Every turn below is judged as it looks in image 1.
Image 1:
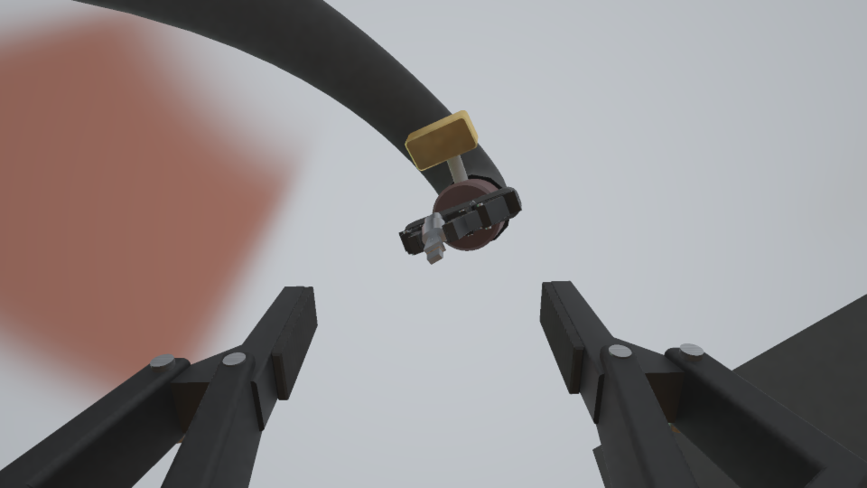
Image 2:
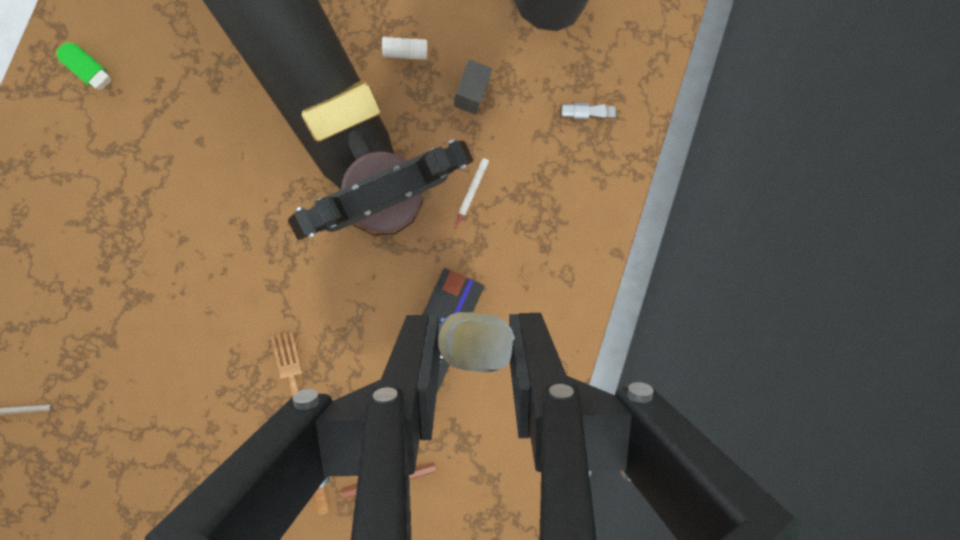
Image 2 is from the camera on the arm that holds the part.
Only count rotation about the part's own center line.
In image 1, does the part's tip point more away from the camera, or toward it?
toward

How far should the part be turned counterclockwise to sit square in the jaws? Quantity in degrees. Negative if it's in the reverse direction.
-8

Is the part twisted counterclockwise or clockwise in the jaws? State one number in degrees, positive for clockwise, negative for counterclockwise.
-8
